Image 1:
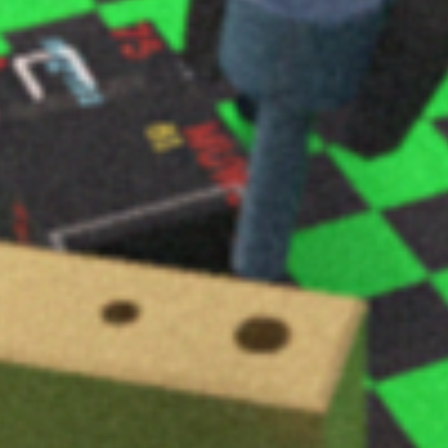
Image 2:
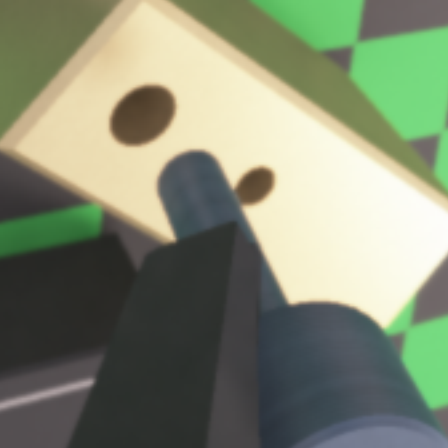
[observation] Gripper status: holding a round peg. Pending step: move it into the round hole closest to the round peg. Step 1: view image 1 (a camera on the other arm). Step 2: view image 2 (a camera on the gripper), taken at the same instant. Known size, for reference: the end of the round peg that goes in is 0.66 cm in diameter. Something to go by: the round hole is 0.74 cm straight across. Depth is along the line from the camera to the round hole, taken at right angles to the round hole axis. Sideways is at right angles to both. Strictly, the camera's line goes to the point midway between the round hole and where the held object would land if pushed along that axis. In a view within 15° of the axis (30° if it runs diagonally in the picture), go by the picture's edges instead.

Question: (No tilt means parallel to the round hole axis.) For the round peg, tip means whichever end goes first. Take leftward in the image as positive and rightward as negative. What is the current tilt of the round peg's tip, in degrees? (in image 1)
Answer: 9°
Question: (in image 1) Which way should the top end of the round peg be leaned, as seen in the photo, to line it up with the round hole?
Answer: Left
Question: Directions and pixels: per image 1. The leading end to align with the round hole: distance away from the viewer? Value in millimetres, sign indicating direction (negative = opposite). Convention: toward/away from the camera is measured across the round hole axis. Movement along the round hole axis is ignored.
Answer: 0
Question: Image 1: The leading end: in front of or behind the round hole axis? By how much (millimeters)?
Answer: 0 mm
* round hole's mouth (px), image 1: (263, 335)
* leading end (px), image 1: (259, 265)
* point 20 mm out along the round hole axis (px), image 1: (261, 206)
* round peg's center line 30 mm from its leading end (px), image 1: (296, 63)
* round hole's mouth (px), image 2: (143, 115)
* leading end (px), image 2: (189, 180)
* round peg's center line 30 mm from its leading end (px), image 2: (291, 406)
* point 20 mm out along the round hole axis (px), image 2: (220, 242)
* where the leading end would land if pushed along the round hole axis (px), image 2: (147, 112)
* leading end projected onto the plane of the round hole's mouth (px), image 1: (260, 337)
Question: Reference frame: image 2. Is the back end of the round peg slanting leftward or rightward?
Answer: It slants leftward.
